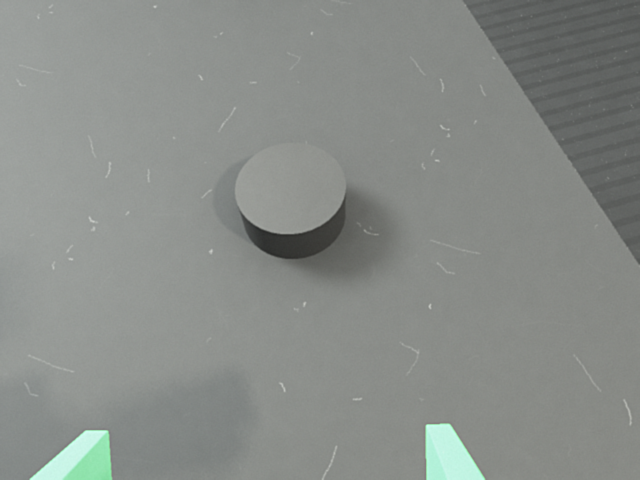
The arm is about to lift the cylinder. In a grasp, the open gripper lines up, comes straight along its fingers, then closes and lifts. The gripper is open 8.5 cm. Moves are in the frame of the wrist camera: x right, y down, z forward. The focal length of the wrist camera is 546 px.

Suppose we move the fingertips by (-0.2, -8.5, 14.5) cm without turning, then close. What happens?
It's held firmly, and lifts cleanly.
